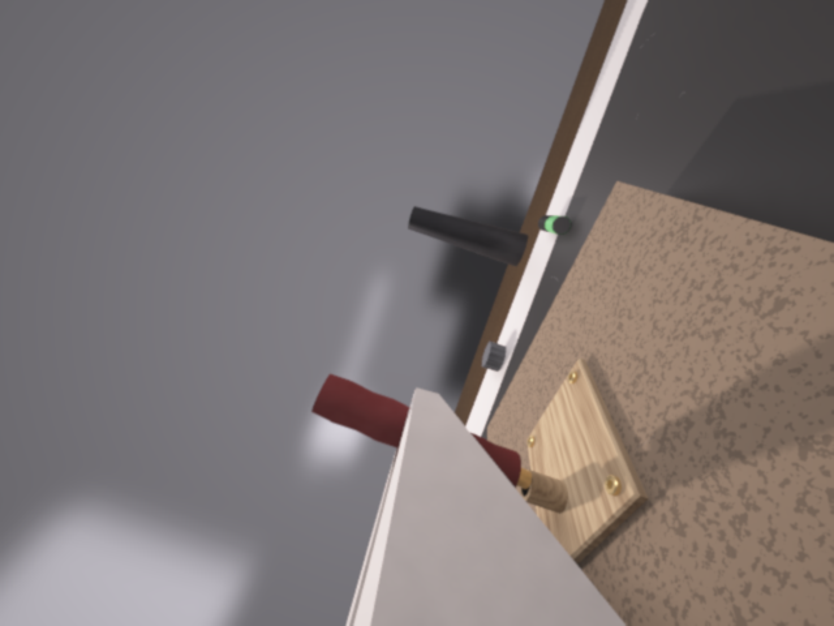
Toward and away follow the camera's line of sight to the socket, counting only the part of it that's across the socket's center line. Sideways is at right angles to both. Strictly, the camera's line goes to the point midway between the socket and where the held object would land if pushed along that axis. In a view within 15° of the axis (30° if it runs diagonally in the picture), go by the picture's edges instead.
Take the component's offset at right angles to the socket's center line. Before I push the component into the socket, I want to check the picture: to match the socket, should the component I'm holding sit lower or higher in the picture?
lower

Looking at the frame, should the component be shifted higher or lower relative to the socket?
Lower

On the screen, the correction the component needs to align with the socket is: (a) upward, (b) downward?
(b) downward

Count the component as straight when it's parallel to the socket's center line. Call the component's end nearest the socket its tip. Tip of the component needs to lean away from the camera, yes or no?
No

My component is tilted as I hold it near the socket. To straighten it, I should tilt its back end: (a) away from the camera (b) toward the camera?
a

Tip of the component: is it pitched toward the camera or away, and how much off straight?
Away, 8.3°

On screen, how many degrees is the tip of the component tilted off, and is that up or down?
4.0°, down

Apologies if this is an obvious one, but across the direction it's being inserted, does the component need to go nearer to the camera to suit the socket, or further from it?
further
